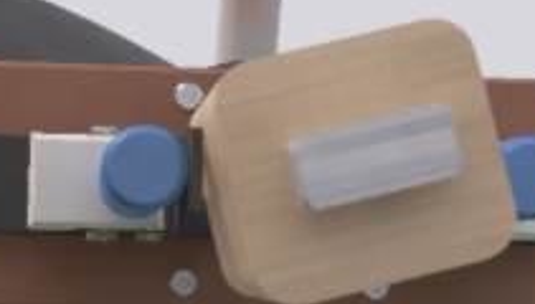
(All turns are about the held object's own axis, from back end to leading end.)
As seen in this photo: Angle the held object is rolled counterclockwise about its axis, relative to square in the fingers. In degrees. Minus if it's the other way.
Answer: 15

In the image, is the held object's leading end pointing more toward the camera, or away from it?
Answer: toward

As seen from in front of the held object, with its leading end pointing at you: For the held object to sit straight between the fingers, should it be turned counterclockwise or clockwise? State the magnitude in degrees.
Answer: clockwise, 15 degrees
